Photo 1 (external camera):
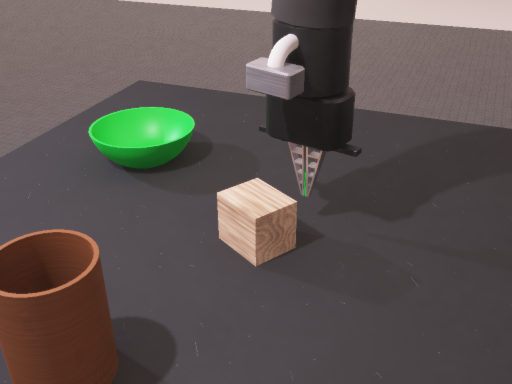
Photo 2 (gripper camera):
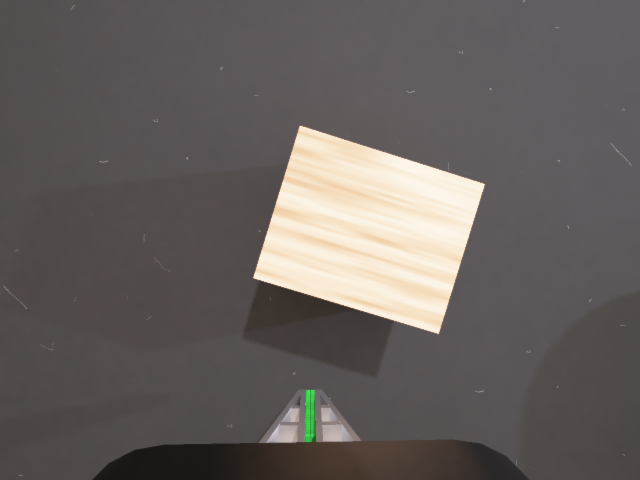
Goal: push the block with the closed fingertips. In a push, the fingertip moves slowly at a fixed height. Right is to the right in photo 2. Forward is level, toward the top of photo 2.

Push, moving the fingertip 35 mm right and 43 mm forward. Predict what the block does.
It slides, and turns counterclockwise by about 20° (seen from above).

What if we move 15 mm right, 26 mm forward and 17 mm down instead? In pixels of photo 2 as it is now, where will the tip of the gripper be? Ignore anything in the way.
(345, 317)

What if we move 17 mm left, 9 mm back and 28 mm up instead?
(255, 469)
